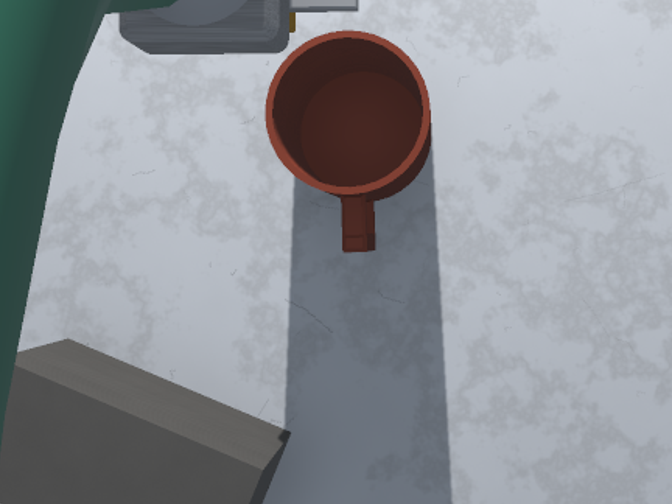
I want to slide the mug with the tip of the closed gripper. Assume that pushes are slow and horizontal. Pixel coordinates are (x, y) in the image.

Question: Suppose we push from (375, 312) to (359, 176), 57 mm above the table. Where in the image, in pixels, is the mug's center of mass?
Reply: (357, 136)

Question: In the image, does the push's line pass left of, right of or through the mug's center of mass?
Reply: Through it

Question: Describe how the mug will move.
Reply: It slides along with almost no turn.
